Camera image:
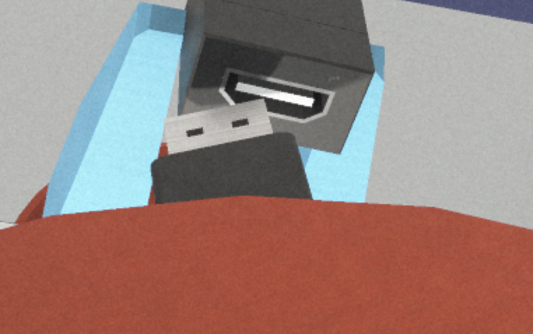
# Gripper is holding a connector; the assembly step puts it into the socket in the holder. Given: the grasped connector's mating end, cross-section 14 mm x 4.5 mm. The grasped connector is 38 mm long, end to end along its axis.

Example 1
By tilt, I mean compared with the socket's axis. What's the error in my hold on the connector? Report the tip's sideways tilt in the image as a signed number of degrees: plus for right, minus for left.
-8°

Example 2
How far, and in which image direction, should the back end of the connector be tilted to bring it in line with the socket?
8° to the left

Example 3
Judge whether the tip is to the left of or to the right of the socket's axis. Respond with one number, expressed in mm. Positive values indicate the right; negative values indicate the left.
-8.4

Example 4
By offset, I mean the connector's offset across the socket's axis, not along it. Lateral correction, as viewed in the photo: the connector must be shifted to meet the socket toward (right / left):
Right

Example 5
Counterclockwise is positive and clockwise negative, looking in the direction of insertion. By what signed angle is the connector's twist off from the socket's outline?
+24°

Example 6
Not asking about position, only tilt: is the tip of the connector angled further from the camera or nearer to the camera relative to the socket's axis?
Nearer

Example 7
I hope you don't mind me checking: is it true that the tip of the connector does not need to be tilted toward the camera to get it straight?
Yes

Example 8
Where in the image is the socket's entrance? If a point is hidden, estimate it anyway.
[275, 97]

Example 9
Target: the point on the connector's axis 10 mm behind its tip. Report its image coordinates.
[226, 168]

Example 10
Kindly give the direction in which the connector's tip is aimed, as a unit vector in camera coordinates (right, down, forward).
[-0.16, -0.69, 0.70]

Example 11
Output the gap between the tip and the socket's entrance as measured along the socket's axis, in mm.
5.1

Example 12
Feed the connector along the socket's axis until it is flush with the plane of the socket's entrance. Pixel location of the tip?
[215, 98]
